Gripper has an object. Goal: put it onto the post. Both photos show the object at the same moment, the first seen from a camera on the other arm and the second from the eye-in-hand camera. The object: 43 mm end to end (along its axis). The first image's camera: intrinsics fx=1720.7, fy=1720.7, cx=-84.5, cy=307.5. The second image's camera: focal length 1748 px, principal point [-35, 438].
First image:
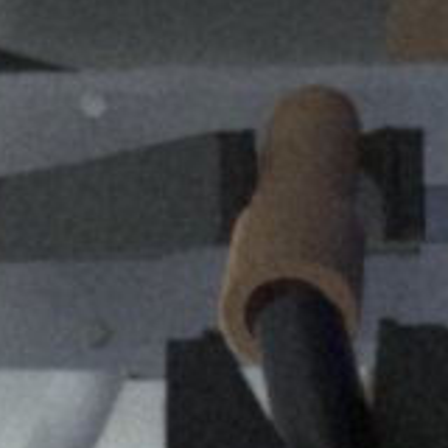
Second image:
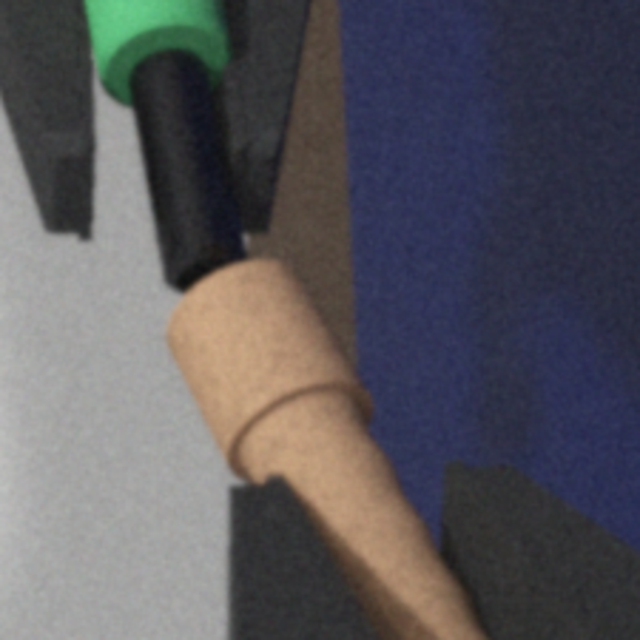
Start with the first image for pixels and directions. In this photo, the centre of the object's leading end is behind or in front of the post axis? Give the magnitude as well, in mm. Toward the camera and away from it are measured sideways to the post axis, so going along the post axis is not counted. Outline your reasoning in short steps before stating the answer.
The first image: leading end at [288, 316], post at [298, 322]
The second image: leading end at [234, 311], post at [208, 279]
Let g be the gap along the axis, d the offset away from the first image's camera, and s the offset to the right in the first image
s ≈ -0.7 mm
In the first image it looks 0.7 mm out along the axis: 0.62 g - 0.78 d = 0.7
In the second image it looks 3.2 mm out along the axis: 0.81 g - 0.51 d + 0.28 s = 3.2
Solving: g = 7.3 mm, d = 4.9 mm
Final answer: 4.9 mm behind

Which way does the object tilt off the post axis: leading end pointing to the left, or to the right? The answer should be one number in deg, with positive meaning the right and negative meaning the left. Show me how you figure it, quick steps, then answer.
Leading end at [288, 316]
30 mm back along its center line: [308, 174]
If it were straight, that would be at [250, 148]
The difference has a component of 50.7 px to the right
At about 9.51 px/mm, that's 50.7 / 9.51 = 5.3 mm
Its rear end leans asin(5.3 / 30) = 10° that way, so its leading end points to the left
Final answer: -10

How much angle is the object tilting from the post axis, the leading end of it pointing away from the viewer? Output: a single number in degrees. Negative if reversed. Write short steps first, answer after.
Leading end at [288, 316]
30 mm back along its center line: [308, 174]
If it were straight, that would be at [250, 148]
The difference has a component of 34.7 px away from the viewer
At about 7.78 px/mm, that's 34.7 / 7.78 = 4.5 mm
Its rear end leans asin(4.5 / 30) = 9° that way, so its leading end points toward the viewer
Final answer: -9

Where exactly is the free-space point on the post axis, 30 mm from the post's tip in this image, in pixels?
[256, 145]

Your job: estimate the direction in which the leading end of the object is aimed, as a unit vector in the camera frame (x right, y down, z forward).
[-0.25, 0.51, -0.83]

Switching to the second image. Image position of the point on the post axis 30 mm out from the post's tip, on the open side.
[265, 568]

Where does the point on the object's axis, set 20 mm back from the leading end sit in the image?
[329, 488]

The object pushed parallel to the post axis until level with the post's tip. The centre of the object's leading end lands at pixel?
[220, 246]

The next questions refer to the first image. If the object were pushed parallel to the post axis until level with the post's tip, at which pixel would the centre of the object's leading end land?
[300, 365]

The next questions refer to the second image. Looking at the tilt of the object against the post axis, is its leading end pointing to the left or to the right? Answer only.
left

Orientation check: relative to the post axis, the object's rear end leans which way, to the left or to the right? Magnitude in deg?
13° right
